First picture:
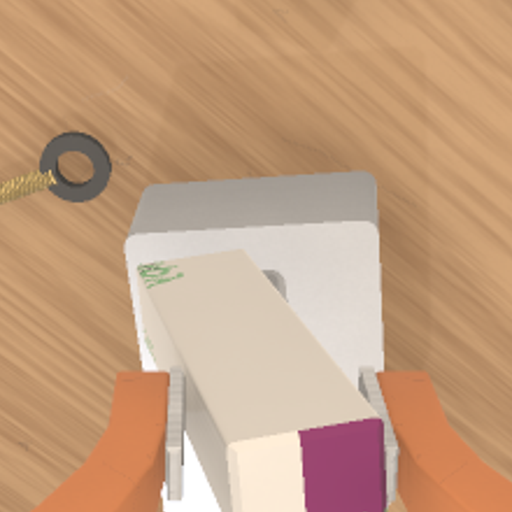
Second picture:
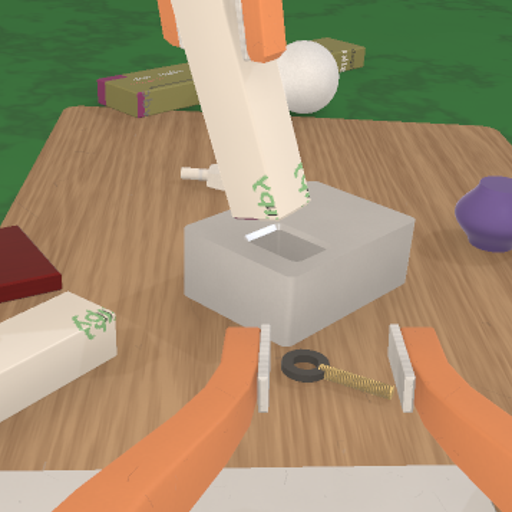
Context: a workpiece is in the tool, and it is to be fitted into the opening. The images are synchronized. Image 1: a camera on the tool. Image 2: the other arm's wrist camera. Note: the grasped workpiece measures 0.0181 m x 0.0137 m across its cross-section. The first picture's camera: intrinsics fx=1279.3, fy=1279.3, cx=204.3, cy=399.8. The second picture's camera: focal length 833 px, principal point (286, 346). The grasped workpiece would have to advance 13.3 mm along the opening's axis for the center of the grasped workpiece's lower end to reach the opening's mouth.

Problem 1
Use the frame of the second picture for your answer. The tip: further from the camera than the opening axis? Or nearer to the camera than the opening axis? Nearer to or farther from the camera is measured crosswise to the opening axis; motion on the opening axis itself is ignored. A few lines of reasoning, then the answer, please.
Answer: The second picture: tip at (272, 212), opening at (287, 241)
The first picture: tip at (194, 295), opening at (226, 316)
Let g be the gap along the axis, d the offset away from the second picture's camera, and s the offset to the right in the second picture
s ≈ -4.9 mm
In the second picture it looks 7.6 mm out along the axis: 0.91 g + 0.42 d = 7.6
In the first picture it looks -5.7 mm across the axis (right is positive): 0.81 d - 0.59 s = -5.7
Solving: g = 13.2 mm, d = -10.6 mm
Final answer: nearer

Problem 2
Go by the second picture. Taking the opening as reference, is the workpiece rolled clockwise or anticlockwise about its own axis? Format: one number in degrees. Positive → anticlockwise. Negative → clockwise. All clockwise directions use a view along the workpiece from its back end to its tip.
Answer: -1

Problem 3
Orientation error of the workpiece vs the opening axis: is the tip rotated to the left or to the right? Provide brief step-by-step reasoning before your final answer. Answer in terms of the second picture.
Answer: Tip at (272, 212)
50 mm back along its center line: (221, 20)
If it were straight, that would be at (284, 17)
The difference has a component of 64.2 px to the left
At about 4.13 px/mm, that's 64.2 / 4.13 = 15.5 mm
Its back end leans asin(15.5 / 50) = 18° that way, so its tip points to the right
Final answer: right

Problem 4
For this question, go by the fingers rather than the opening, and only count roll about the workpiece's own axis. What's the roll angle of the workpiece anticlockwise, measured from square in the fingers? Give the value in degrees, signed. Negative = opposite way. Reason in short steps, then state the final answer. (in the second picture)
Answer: Across its tip, its midline runs from (257, 220) to (286, 203)
Square in the fingers, that would run from (255, 220) to (287, 203)
So it's rolled about 6° anticlockwise
Final answer: 6

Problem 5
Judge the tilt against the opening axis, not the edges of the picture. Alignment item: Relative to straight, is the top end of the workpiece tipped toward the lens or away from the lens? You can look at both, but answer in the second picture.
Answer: The top end is tipped 6° away from the lens.

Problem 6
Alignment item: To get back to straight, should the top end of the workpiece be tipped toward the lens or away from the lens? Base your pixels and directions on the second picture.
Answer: The top end should be tipped 6° toward the lens.
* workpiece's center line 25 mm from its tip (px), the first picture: (226, 347)
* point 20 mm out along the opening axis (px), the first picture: (216, 374)
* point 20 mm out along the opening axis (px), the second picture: (292, 175)
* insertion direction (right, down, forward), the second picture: [-0.07, 0.85, 0.53]
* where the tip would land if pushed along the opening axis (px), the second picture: (269, 256)
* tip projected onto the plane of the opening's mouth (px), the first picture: (202, 259)
